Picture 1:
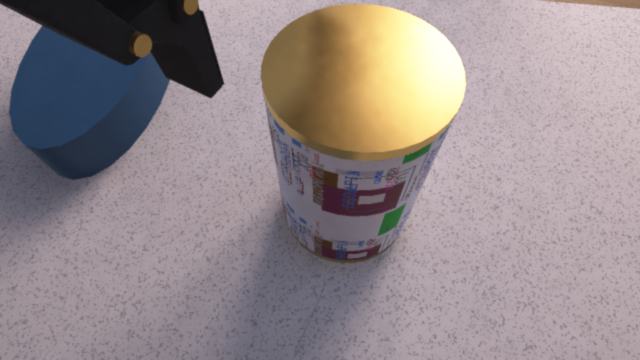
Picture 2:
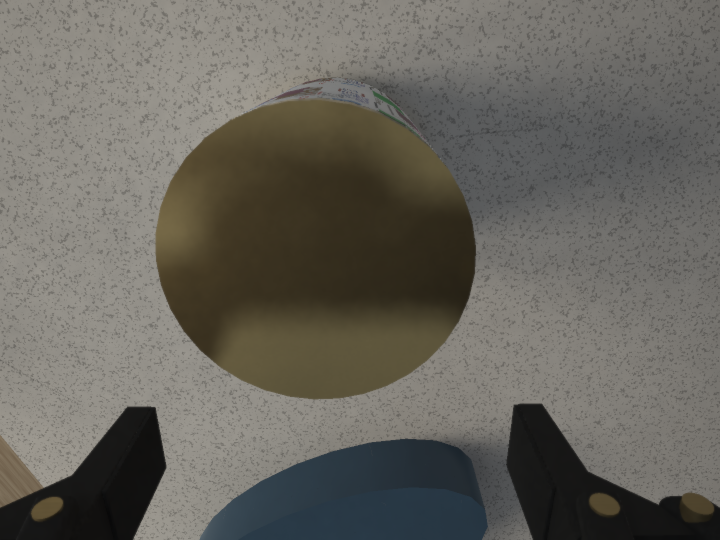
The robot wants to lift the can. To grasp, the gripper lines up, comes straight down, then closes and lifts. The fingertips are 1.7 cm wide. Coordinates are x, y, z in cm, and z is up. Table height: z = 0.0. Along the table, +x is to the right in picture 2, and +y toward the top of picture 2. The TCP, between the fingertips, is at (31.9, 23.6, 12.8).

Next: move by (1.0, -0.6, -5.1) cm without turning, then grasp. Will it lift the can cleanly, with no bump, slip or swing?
No.
